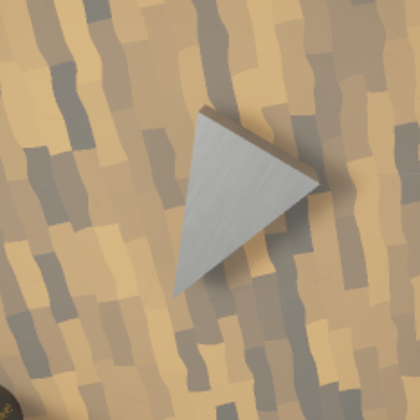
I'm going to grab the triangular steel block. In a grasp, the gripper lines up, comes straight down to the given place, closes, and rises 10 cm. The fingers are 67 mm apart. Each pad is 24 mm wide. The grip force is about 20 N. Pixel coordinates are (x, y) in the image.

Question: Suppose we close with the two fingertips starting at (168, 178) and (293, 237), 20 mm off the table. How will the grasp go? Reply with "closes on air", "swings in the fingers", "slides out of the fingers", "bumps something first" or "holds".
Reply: holds
